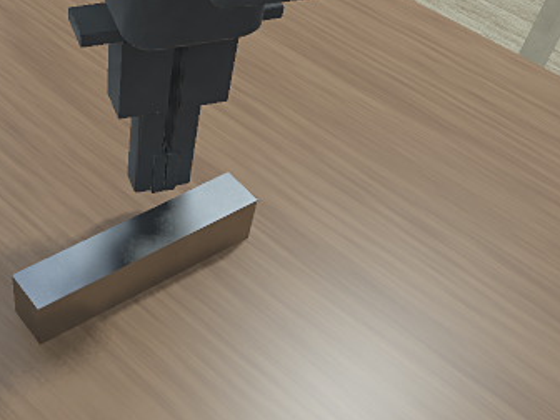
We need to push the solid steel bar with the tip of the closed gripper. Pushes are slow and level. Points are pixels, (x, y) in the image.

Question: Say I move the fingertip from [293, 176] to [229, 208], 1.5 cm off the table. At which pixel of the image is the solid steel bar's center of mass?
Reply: [137, 255]

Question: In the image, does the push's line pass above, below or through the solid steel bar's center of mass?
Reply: Through it

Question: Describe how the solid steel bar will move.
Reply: It slides along with almost no turn.
